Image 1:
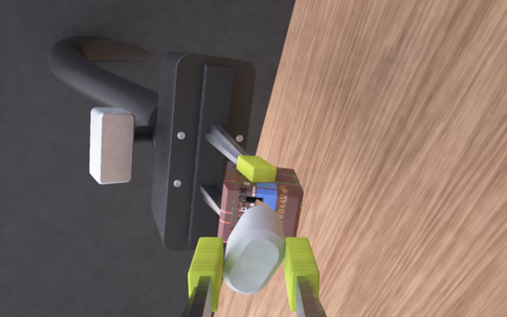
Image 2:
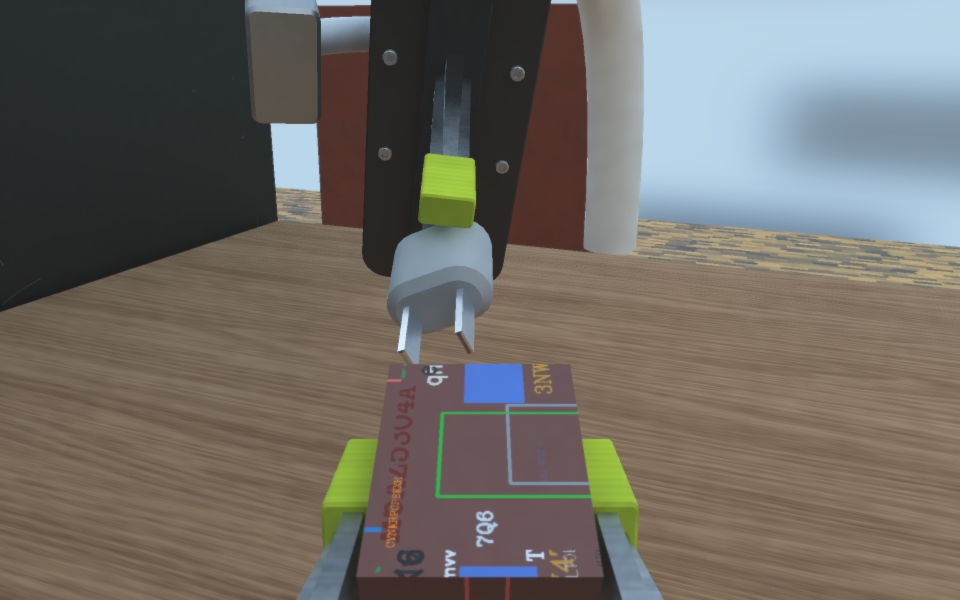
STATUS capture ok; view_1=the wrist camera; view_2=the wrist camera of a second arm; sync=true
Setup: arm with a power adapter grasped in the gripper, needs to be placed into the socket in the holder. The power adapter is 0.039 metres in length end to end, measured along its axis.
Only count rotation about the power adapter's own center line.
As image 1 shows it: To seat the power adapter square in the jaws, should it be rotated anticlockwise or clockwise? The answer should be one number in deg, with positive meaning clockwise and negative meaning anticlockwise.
-30
